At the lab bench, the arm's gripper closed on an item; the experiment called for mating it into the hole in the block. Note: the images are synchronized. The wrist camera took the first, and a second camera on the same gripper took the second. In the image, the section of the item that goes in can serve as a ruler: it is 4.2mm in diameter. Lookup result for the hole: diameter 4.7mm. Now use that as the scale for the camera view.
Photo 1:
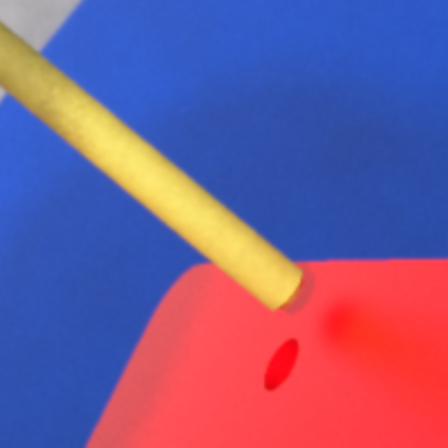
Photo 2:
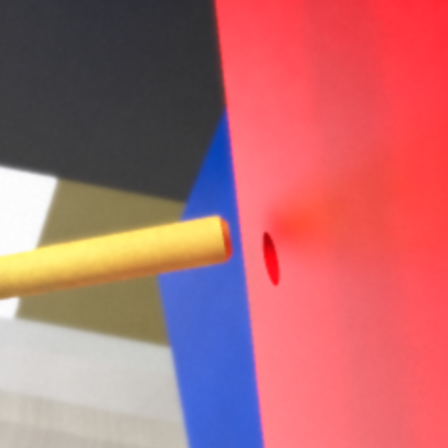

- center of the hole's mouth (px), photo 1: [281, 364]
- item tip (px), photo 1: [291, 294]
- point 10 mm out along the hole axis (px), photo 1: [179, 299]
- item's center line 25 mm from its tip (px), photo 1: [56, 99]
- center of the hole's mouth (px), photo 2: [270, 258]
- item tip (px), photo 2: [229, 237]
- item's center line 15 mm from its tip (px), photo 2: [58, 267]
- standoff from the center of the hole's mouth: 0.0020 m
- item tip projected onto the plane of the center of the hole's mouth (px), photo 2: [252, 233]
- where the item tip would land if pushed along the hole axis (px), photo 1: [311, 307]
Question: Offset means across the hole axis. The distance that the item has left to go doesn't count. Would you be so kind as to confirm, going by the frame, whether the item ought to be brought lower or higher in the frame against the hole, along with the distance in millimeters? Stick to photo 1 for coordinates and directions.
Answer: Lower, 5.2 mm
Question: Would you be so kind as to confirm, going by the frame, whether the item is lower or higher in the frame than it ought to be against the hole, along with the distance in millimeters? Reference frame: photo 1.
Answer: Higher, 5.2 mm
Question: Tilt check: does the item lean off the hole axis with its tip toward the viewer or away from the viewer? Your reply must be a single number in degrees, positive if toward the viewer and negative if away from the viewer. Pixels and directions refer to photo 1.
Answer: +3.7
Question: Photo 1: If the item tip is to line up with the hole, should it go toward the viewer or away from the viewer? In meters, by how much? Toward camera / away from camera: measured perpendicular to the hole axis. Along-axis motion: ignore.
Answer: toward, 0.0005 m
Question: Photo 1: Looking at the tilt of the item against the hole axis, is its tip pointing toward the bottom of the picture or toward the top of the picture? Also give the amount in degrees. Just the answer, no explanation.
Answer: down, 7.0°
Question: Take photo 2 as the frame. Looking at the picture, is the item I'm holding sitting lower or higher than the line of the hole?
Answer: higher
